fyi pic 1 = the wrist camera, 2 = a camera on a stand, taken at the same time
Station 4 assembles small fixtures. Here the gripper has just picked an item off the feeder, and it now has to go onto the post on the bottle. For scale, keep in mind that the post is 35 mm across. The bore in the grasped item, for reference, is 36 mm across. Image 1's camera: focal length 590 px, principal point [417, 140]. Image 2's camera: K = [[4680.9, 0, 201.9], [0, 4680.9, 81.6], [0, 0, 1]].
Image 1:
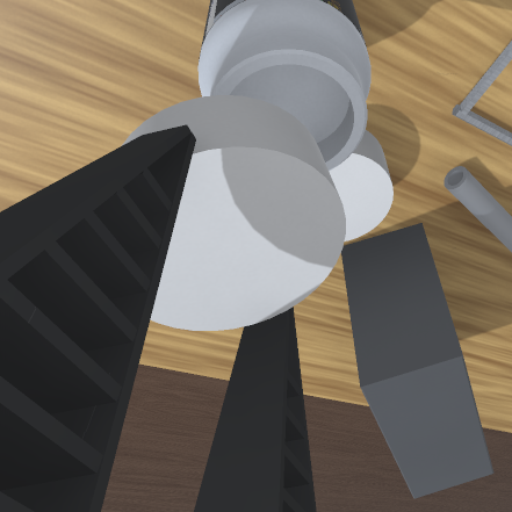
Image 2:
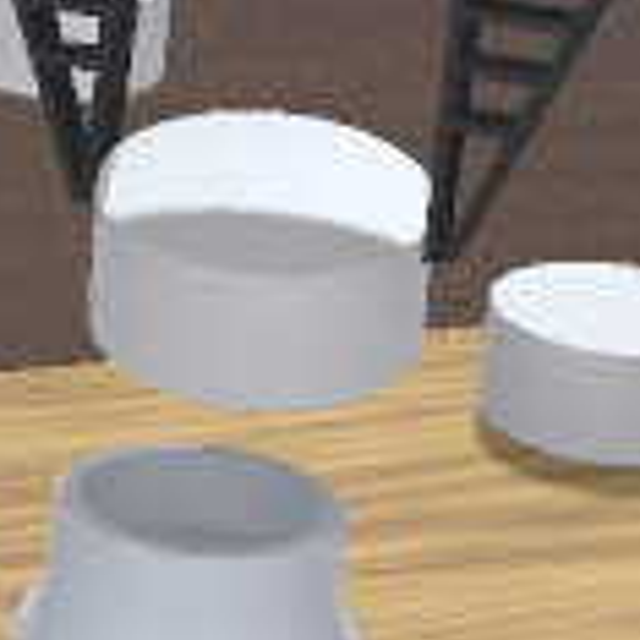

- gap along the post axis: 17.5 mm
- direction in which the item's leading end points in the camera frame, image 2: [-0.06, 0.89, 0.46]
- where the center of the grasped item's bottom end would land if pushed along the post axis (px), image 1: [227, 135]
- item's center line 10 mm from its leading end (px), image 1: [228, 216]
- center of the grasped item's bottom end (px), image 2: [256, 326]

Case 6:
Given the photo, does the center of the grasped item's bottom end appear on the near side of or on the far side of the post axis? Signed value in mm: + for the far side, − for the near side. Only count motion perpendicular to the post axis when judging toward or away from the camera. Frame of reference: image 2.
13.2

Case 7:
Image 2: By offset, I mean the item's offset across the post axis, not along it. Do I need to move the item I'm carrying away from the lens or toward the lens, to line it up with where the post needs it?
I need to move it toward the lens.
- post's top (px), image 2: [200, 499]
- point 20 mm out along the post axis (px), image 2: [215, 343]
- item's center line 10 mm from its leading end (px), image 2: [261, 254]
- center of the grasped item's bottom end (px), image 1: [223, 185]
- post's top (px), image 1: [290, 121]
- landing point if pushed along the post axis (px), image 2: [242, 460]

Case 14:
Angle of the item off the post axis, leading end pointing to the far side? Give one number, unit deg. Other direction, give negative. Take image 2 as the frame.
9.0

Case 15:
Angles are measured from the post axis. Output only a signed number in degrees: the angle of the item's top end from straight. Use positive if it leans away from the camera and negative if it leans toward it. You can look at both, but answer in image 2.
-9.0

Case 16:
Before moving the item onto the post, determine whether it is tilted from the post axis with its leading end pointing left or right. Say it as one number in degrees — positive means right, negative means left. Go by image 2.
1.3

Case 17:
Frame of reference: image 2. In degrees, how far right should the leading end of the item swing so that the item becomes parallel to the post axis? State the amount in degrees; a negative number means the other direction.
-1.3
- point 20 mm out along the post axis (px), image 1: [293, 177]

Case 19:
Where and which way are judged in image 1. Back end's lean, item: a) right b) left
a

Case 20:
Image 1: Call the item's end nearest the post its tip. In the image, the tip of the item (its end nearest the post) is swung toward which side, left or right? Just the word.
left
